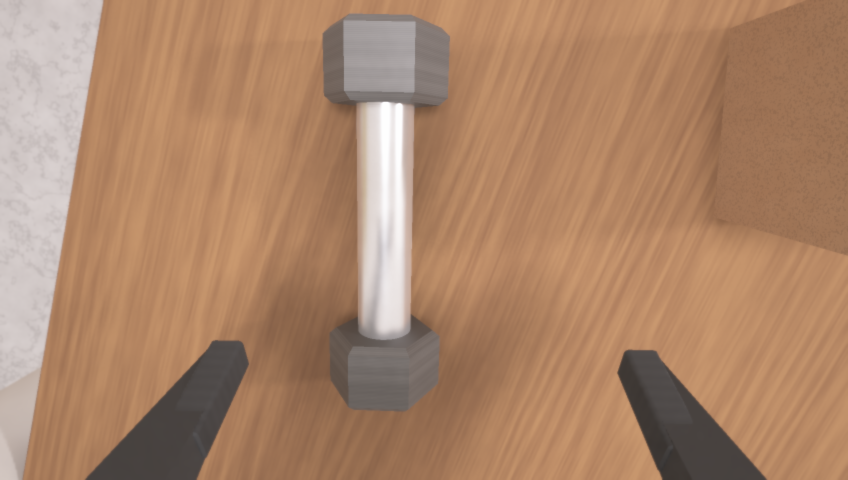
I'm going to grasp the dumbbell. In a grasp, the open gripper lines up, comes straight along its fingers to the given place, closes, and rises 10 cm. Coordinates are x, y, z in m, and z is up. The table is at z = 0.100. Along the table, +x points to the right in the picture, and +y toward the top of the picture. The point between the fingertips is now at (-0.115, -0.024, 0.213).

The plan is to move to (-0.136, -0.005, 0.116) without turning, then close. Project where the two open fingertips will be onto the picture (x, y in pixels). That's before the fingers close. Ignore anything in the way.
(282, 215) and (492, 218)

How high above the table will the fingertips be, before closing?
0.016 m

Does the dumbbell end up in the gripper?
Yes.
